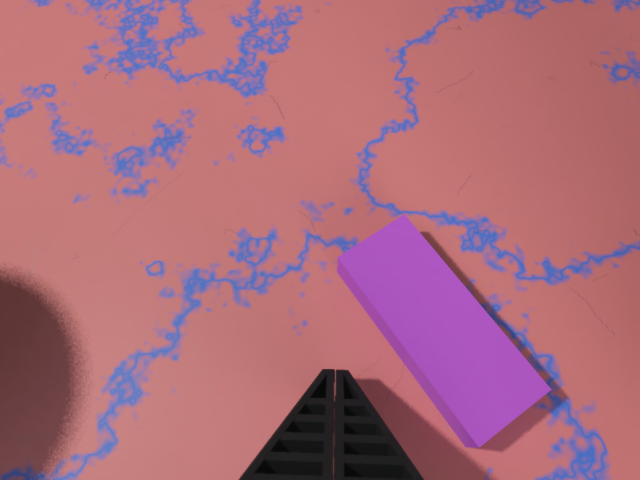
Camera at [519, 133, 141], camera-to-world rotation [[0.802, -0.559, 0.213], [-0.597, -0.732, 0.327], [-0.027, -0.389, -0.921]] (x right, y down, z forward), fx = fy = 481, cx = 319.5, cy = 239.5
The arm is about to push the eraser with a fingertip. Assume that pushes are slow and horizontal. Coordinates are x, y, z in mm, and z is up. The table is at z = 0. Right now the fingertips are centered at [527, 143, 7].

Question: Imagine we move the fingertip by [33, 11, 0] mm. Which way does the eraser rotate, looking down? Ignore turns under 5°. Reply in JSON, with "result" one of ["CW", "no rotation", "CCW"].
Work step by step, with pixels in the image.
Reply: The push goes from [334, 390] to [403, 286].
In the image, it goes mostly up.
The center of mass is at [433, 325].
The push's line passes left of the center of mass.
Pushing up, left of the center of mass, turns it clockwise.
Answer: {"result": "CW"}

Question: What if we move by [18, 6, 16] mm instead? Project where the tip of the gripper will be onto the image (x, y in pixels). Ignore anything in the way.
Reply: [380, 318]

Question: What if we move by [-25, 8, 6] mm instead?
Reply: [236, 424]

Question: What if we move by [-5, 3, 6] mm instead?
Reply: [313, 389]

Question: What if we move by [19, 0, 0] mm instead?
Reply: [390, 346]
